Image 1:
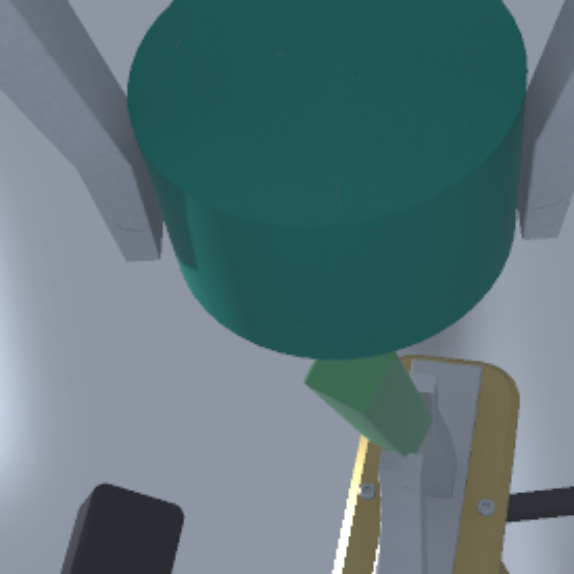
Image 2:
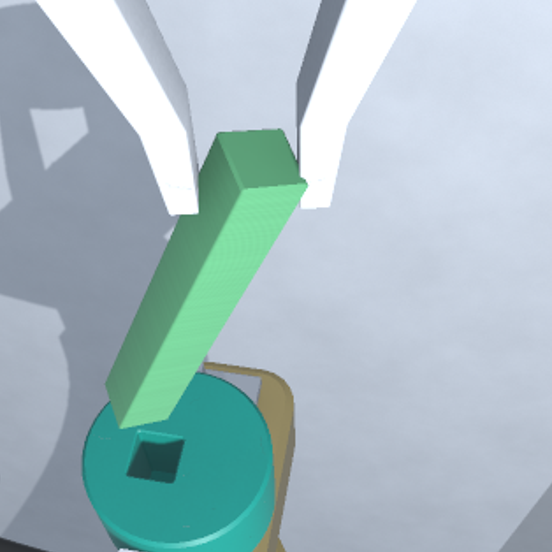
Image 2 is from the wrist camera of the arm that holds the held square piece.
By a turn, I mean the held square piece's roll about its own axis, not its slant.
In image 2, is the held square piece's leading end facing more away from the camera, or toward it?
Away
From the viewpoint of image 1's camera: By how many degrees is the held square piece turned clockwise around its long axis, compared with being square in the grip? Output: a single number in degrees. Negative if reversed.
+20
